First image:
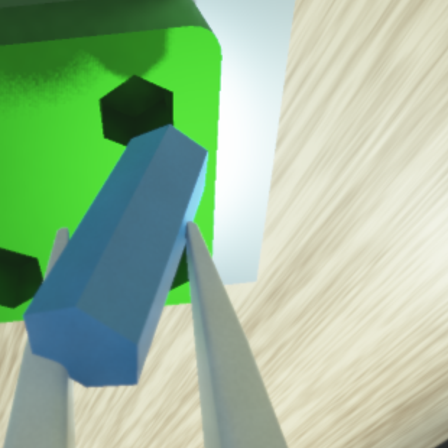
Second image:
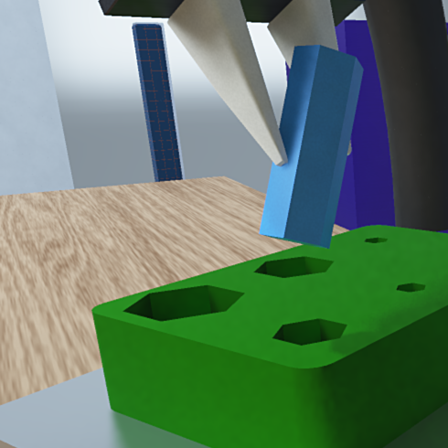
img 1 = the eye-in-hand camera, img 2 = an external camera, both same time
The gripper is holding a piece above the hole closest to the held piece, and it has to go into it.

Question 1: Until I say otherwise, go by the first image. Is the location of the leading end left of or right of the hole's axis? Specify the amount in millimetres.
7 mm right
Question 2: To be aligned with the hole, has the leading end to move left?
yes
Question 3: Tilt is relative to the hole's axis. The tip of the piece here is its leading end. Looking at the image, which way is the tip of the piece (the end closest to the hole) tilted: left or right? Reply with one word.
right
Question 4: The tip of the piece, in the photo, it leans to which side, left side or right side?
right
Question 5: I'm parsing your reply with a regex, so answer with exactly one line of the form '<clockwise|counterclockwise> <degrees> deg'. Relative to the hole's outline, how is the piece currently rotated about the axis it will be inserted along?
clockwise 4 deg
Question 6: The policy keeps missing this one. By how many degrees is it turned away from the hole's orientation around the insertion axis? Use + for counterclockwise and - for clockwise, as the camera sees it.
-4°
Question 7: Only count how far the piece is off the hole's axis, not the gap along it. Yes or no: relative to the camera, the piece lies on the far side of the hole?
No
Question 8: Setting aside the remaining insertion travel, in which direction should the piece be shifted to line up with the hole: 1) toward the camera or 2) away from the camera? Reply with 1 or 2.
2
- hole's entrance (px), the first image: (137, 115)
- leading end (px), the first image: (168, 163)
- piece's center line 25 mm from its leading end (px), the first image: (145, 213)
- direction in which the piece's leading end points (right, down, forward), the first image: [0.30, -0.63, 0.72]
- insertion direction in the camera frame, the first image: [-0.07, -0.64, 0.77]
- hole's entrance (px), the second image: (310, 331)
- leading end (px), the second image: (294, 241)
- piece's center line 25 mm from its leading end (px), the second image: (307, 176)
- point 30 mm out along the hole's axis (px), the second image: (304, 259)
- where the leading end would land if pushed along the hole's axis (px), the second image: (303, 337)
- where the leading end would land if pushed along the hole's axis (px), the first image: (154, 107)
